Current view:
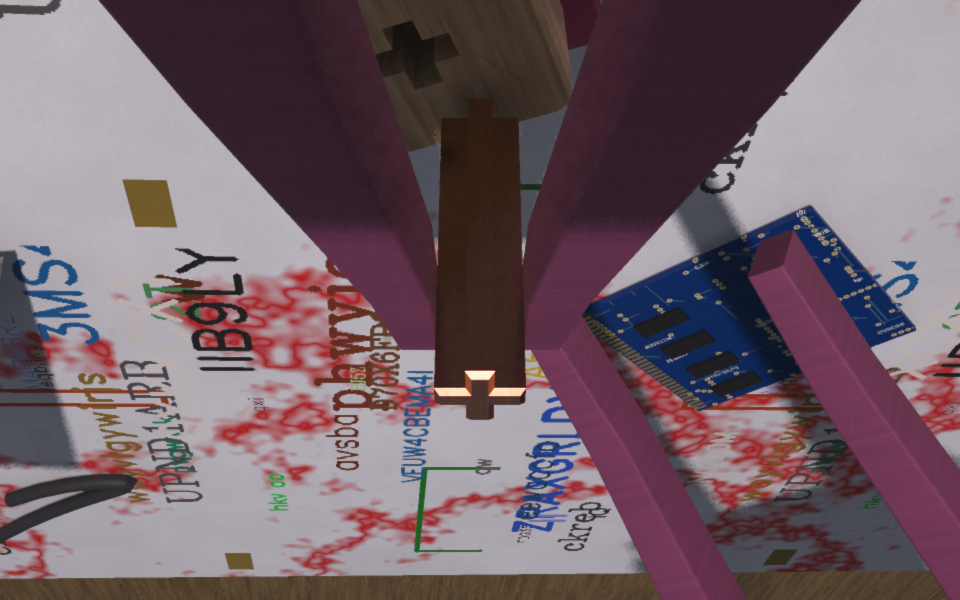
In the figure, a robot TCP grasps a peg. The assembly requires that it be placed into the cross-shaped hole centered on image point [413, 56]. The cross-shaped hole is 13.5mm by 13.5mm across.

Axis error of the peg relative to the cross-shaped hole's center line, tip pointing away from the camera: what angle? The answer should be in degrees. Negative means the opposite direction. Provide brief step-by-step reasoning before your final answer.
Tip at (480,123)
50 mm back along its center line: (480,387)
If it were straight, that would be at (494,389)
The difference has a component of 2.7 px nearer to the camera
At about 3.7 px/mm, that's 2.7 / 3.7 = 0.7 mm
Its back end leans asin(0.7 / 50) = 1° that way, so its tip points further from the camera
Answer: 1

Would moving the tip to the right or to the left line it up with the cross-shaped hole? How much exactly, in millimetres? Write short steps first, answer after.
Tip at (480,123), cross-shaped hole at (413,56)
Gap along the axis ≈ 2.6 mm
Pushed straight in, it lands at (479,111)
Its miss has a component of 63.9 px to the right
Scale that way ≈ 6.28 px/mm
Offset = 63.9 / 6.28 = 10.2 mm
Answer: left, 10.2 mm

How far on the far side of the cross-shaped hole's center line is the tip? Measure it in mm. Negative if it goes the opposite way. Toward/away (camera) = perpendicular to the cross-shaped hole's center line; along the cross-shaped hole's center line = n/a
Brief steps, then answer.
Tip at (480,123), cross-shaped hole at (413,56)
Gap along the axis ≈ 2.6 mm
Pushed straight in, it lands at (479,111)
Its miss has a component of 57.3 px further from the camera
Scale that way ≈ 4.59 px/mm
Offset = 57.3 / 4.59 = 12.5 mm
Answer: 12.5

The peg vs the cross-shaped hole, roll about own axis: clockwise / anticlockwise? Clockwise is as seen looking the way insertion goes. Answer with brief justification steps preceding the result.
Across its tip, its midline runs from (446,123) to (513,123)
Matched to the cross-shaped hole, that would run from (448,130) to (511,115)
So it's rolled about 19° clockwise
Answer: clockwise

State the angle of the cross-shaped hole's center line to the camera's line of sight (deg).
43 degrees

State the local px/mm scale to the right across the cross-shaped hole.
6.5

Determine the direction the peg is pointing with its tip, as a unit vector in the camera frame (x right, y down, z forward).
[0.00, -0.81, 0.58]
